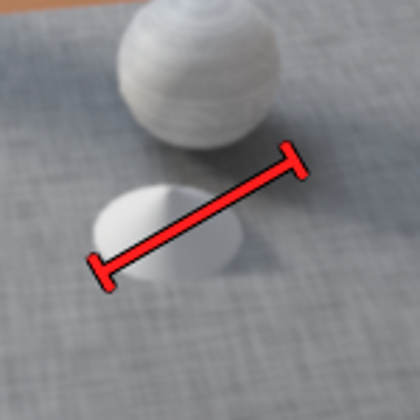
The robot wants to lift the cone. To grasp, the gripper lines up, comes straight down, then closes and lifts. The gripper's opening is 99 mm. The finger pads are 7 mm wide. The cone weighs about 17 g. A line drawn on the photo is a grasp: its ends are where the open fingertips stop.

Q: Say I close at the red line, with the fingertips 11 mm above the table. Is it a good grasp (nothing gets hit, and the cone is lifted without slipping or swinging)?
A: No.
